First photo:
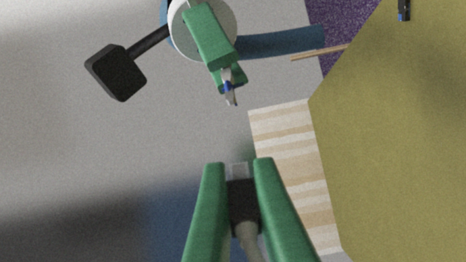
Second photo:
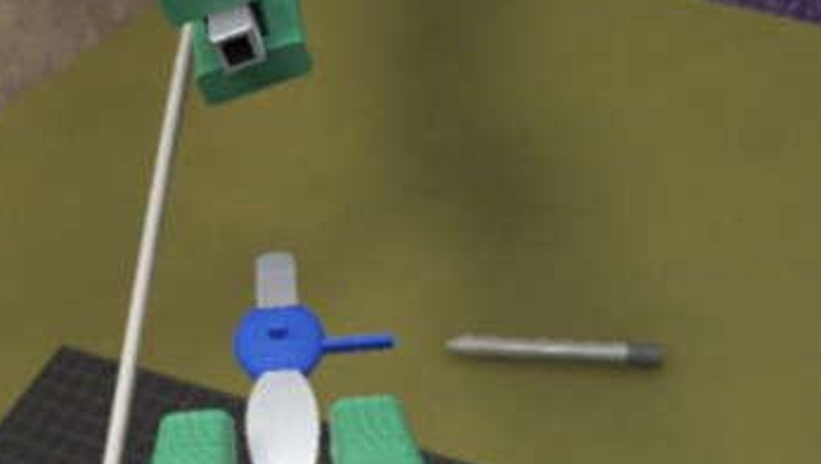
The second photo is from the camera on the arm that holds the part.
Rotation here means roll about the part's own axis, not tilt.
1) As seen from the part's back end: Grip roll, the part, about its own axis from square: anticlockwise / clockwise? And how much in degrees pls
anticlockwise, 1°

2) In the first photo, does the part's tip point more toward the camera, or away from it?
toward
